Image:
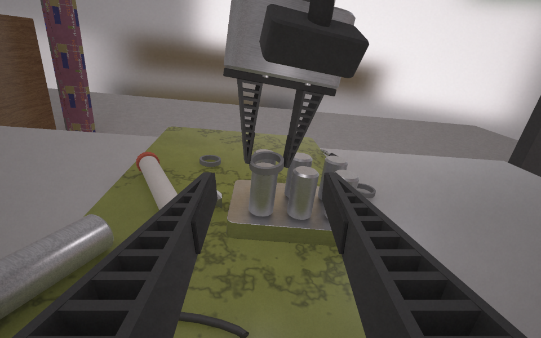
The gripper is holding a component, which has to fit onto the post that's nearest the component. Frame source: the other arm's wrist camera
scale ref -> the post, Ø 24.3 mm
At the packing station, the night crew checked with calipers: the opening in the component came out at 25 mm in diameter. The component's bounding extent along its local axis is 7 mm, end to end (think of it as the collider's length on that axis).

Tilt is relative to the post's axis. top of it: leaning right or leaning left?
left
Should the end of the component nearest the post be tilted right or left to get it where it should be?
left
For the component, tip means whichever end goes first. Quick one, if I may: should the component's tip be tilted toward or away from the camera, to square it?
Toward
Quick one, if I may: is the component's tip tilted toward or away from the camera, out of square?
Away
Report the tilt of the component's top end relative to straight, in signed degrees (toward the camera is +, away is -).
+9°
